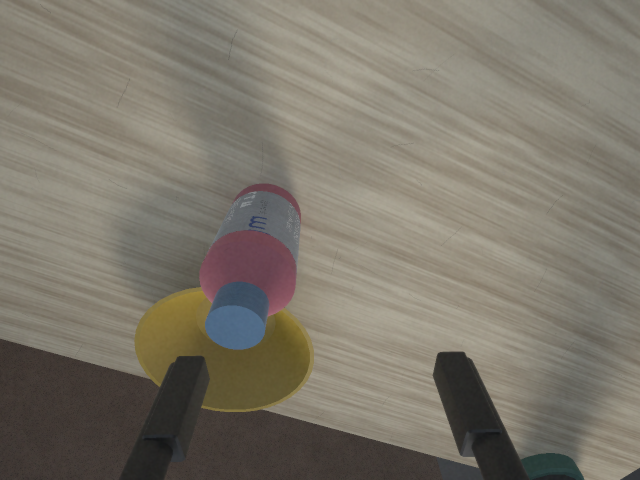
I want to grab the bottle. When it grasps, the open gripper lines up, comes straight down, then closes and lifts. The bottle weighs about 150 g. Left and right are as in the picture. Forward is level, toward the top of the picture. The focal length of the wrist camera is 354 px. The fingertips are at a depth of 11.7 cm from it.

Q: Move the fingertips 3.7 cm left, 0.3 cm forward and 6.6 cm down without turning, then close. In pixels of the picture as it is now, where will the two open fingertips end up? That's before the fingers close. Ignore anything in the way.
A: [166, 254] and [320, 252]

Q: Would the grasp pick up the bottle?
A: No.

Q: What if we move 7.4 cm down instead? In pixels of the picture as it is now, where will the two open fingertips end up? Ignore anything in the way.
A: [246, 250] and [392, 248]

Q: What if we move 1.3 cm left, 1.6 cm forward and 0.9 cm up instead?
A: [145, 355] and [406, 351]
